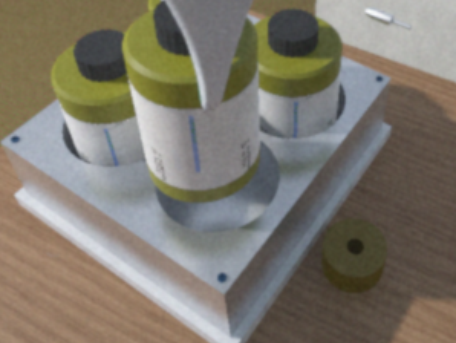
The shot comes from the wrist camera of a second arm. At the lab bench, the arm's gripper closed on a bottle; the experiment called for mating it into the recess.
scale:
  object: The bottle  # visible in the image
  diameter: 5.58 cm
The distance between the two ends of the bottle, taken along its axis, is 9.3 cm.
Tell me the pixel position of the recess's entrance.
[218, 176]
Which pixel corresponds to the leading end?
[205, 159]
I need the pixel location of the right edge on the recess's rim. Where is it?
[278, 166]
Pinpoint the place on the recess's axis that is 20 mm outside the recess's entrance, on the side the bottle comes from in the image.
[215, 153]
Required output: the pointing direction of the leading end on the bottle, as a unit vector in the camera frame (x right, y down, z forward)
[-0.05, 0.76, 0.65]
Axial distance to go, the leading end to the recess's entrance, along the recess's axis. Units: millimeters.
17.4 mm
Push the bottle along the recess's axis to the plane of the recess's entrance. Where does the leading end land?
[208, 179]
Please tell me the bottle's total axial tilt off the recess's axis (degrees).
2
